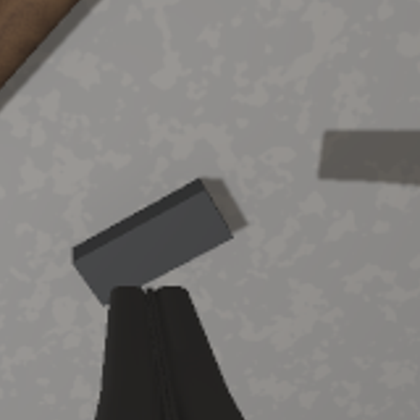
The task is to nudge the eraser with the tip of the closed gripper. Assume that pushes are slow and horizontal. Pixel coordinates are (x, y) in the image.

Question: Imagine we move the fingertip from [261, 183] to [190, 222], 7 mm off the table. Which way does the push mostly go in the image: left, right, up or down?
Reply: left

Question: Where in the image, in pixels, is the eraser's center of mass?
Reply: [150, 242]

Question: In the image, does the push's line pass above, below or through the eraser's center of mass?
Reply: Through it

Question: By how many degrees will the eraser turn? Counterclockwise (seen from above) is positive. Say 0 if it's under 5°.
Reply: 0
